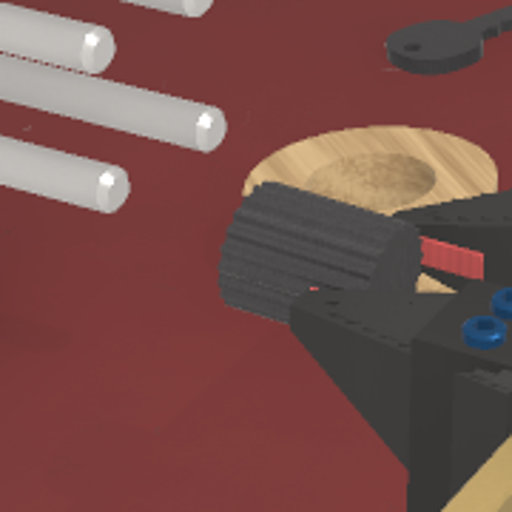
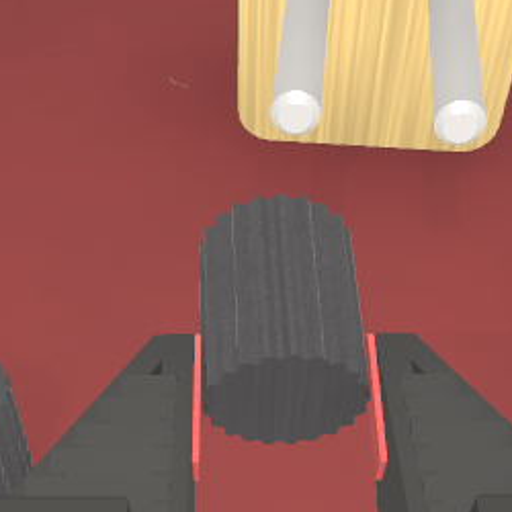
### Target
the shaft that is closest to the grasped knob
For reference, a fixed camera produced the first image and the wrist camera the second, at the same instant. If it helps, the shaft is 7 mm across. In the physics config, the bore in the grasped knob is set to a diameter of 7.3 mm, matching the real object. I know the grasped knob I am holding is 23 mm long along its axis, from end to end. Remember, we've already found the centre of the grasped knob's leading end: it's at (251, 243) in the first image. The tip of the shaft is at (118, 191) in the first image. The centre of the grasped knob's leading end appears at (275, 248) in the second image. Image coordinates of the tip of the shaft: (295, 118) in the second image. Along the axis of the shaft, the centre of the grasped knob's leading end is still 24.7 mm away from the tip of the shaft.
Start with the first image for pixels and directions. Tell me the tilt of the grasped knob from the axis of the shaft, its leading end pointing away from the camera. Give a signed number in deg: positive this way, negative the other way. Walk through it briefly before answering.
If it were straight, the grasped knob would be seen about 55° from end-on
It's seen about 66° from end-on
Its back end leans 66 - 55 = 11° away from the camera, so its leading end points towards the camera
Answer: -11
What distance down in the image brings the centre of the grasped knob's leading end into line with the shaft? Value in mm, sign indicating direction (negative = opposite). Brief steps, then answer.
Leading end at (251, 243), shaft at (118, 191)
Gap along the axis ≈ 24.7 mm
Pushed straight on, it lands at (116, 207)
Its miss has a component of 15.5 px down in the image
Scale that way ≈ 6.82 px/mm
Offset = 15.5 / 6.82 = 2.3 mm
Answer: -2.3
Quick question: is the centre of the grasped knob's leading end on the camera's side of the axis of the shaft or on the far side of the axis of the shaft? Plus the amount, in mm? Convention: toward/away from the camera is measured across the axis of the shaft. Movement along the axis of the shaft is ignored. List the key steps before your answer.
The first image: leading end at (251, 243), shaft at (118, 191)
The second image: leading end at (275, 248), shaft at (295, 118)
Let g be the gap along the axis, d the offset away from the first image's camera, and s the offset downward in the first image
s ≈ 2.3 mm
In the first image it looks 20.0 mm out along the axis: 0.8 g + 0.61 d = 20.0
In the second image it looks -0.7 mm across the axis (right is positive): 0.85 d - 0.53 s = -0.7
Solving: g = 24.5 mm, d = 0.6 mm
Answer: far side, 0.6 mm
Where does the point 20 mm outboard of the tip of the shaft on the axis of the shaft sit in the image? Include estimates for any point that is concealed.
(227, 220)
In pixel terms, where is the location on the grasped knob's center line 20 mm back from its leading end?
(375, 281)
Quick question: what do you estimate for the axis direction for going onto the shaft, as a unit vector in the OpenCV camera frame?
[-0.90, -0.18, 0.40]
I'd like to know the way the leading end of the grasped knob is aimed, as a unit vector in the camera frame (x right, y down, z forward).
[-0.94, -0.25, 0.23]
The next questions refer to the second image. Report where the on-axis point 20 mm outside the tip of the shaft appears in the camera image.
(285, 210)
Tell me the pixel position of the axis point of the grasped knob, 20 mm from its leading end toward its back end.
(284, 382)
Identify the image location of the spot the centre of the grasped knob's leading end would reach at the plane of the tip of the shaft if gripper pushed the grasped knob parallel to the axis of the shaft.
(288, 131)
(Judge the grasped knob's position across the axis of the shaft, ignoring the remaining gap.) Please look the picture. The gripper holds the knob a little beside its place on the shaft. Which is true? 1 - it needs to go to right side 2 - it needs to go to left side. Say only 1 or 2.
1
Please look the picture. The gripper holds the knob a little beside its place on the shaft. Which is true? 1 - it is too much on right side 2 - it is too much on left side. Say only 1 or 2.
2
